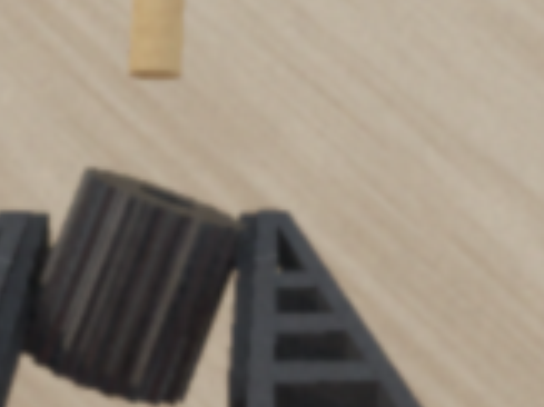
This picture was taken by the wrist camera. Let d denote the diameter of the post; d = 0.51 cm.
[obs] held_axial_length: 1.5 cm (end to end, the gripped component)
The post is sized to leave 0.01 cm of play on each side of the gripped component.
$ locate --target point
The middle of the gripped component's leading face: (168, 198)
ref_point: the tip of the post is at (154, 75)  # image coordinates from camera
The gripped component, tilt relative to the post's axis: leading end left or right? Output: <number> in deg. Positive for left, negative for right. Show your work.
Leading end at (168, 198)
10 mm back along its center line: (125, 307)
If it were straight, that would be at (163, 316)
The difference has a component of 38.3 px left
At about 11.67 px/mm, that's 38.3 / 11.67 = 3.3 mm
Its rear end leans asin(3.3 / 10) = 19° that way, so its leading end points right
Answer: -19
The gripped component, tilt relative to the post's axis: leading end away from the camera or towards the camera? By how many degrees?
13° towards
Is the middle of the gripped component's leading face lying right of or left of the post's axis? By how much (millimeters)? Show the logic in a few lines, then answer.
Leading end at (168, 198), post at (154, 75)
Gap along the axis ≈ 12.2 mm
Pushed straight on, it lands at (174, 64)
Its miss has a component of 18.5 px right
Scale that way ≈ 10.67 px/mm
Offset = 18.5 / 10.67 = 1.7 mm
Answer: 1.7 mm right
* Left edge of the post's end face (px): (128, 74)
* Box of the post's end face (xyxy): [128, 69, 181, 80]
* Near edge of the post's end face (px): (155, 69)
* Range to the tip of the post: 11.1 cm
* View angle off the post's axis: 78°
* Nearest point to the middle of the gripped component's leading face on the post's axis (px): (148, 203)
